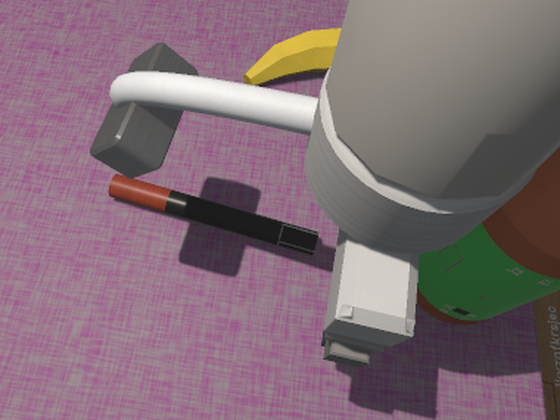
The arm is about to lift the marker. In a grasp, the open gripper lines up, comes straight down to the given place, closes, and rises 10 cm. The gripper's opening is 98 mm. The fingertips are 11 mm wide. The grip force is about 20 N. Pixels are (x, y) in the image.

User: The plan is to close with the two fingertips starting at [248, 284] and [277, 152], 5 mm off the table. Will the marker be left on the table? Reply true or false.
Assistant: false
